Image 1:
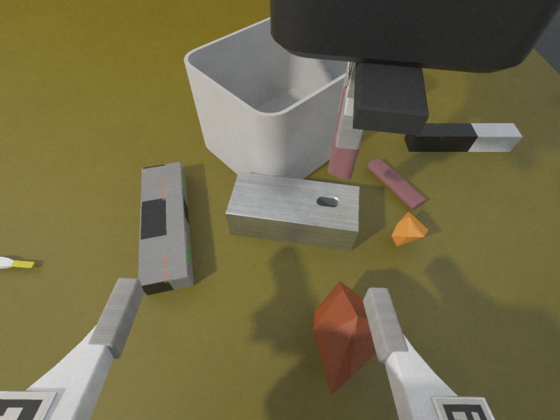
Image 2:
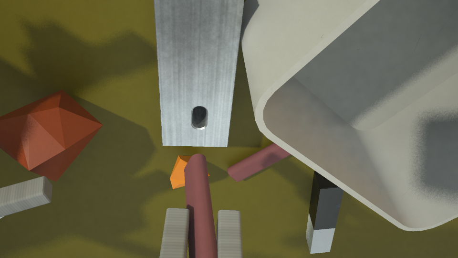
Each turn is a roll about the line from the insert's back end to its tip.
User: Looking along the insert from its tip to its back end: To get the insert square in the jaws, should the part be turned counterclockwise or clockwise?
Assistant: Clockwise
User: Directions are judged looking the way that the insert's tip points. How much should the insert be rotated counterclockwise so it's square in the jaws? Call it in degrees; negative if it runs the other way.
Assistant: 21.8
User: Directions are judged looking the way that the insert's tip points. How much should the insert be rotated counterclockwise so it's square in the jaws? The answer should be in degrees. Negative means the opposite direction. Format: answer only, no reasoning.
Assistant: 21.8
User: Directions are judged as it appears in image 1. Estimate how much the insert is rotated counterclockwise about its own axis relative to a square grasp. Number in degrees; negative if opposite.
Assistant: -21.8
